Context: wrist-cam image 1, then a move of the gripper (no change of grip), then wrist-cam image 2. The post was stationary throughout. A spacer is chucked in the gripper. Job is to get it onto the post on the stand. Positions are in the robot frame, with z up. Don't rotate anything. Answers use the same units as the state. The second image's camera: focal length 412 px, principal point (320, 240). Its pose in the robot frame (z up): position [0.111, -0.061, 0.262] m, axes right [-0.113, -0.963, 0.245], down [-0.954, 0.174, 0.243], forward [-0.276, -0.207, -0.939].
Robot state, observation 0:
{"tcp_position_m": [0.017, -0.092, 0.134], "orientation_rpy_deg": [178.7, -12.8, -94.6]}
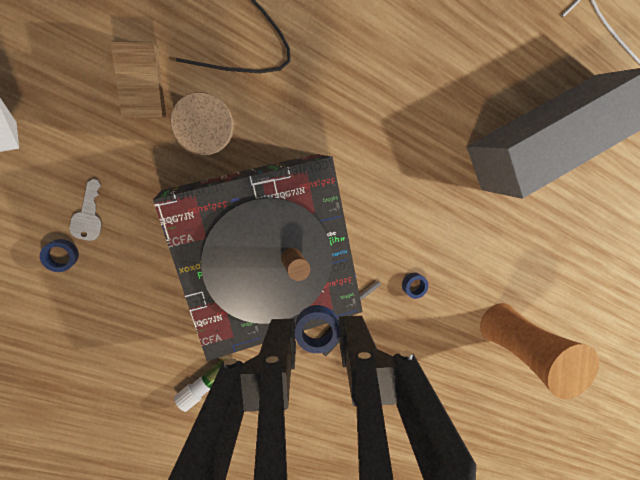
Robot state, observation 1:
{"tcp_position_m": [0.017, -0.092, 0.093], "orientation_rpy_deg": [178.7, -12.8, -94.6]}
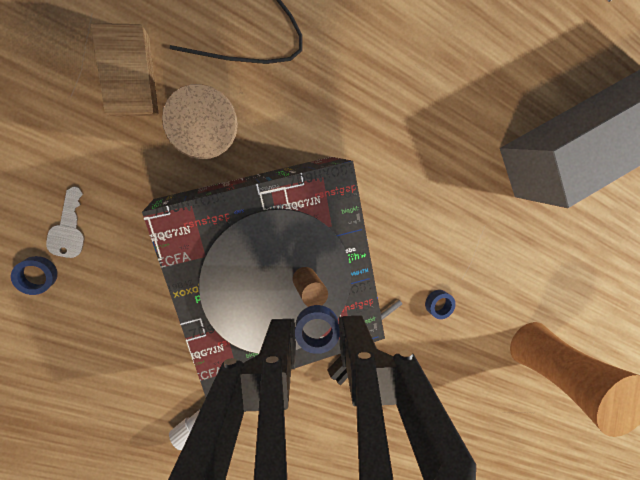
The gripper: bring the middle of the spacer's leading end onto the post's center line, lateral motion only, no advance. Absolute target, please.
[0.026, -0.096, 0.093]
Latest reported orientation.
[178.7, -12.8, -94.6]
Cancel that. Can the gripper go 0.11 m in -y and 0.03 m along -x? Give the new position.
[-0.013, -0.202, 0.093]
